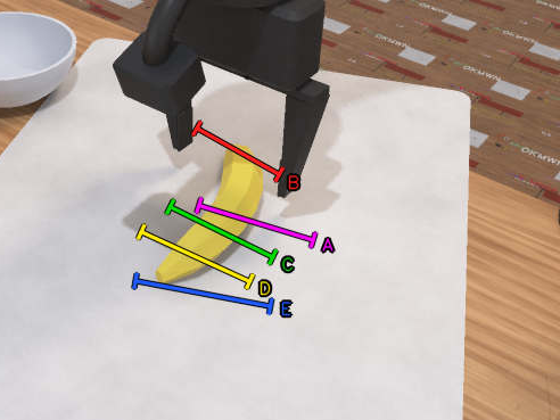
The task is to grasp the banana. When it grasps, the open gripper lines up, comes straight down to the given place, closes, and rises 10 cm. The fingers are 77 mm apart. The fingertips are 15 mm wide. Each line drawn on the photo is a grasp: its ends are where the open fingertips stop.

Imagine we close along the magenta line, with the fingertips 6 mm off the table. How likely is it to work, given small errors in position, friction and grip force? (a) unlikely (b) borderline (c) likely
c
